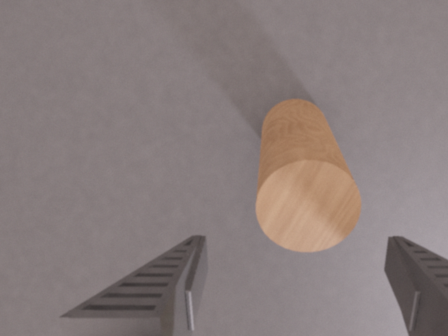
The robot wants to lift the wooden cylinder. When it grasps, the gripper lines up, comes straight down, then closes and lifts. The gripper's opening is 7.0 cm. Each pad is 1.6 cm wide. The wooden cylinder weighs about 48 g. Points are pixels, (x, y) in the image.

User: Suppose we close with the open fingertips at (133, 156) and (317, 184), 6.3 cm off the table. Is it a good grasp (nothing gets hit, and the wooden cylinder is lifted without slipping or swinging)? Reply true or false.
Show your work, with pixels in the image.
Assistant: Way in: a finger hits the wooden cylinder at (332, 188).
Answer: false
